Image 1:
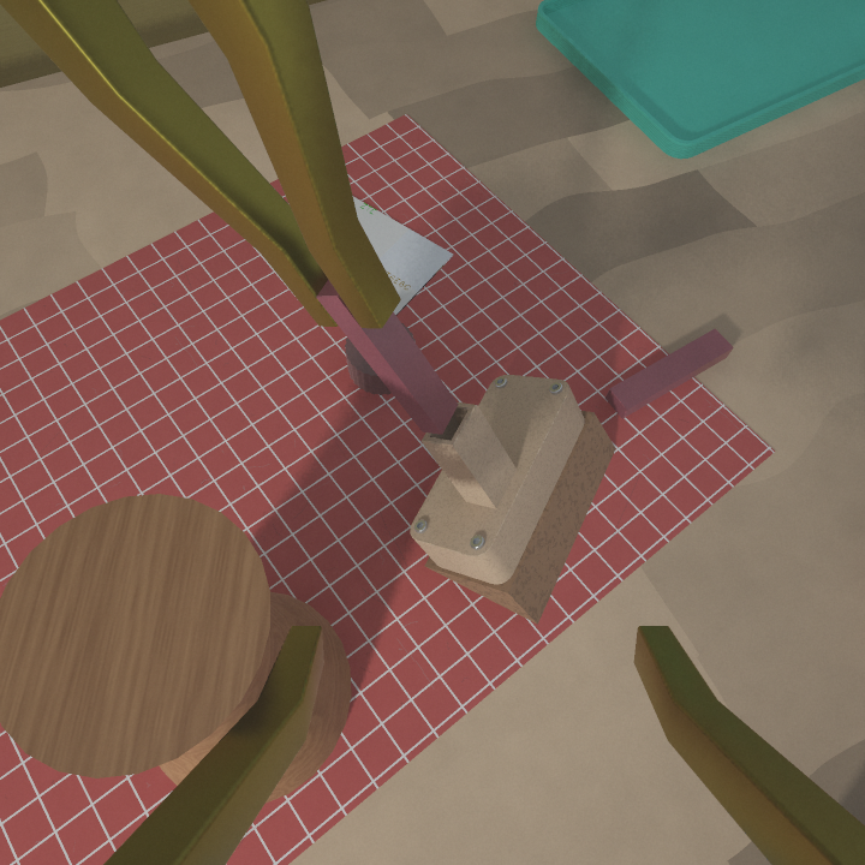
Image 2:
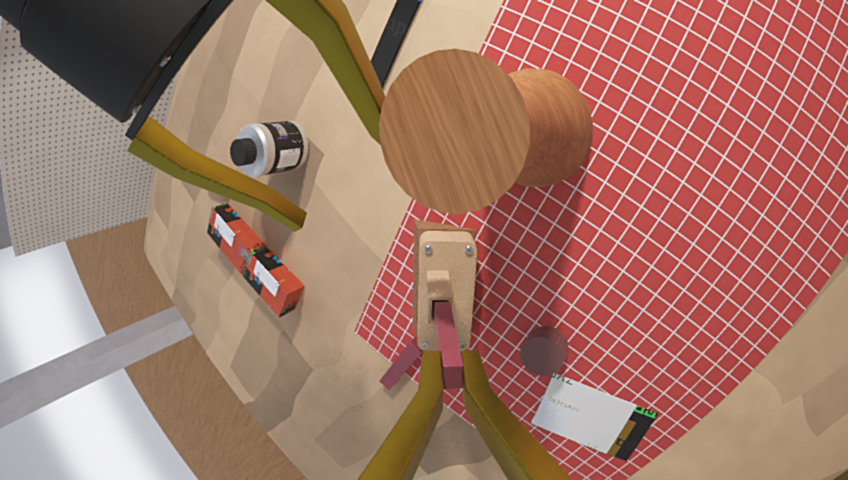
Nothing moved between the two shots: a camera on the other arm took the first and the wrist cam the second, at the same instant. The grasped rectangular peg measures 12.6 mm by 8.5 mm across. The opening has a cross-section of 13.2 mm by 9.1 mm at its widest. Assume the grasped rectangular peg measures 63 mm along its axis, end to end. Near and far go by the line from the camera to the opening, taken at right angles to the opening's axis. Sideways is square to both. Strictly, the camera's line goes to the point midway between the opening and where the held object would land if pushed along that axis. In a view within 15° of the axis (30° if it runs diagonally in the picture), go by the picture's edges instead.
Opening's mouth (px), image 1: [448, 422]
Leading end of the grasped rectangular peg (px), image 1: [440, 418]
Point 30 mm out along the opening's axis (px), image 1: [408, 362]
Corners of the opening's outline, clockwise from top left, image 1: [446, 405], [468, 408], [450, 439], [429, 435]
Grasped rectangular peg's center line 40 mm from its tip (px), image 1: [380, 337]
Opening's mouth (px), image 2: [439, 310]
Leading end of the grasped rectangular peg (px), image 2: [442, 311]
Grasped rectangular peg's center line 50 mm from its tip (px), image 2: [450, 360]
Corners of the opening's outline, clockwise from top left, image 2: [432, 300], [448, 300], [447, 320], [431, 320]
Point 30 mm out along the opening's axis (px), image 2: [442, 338]
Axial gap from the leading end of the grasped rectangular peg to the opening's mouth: 3.0 mm
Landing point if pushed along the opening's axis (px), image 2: [441, 309]
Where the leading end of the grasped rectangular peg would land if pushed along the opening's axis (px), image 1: [444, 424]
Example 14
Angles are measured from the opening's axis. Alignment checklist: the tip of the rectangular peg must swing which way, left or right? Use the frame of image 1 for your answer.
left
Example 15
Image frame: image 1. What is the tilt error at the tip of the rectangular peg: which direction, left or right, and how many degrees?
Right, 1.7°
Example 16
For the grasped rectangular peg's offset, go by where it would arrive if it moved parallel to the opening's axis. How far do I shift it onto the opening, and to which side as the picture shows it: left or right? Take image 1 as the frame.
1.5 mm to the right
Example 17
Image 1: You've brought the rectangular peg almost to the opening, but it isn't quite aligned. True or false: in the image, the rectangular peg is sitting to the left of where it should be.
True
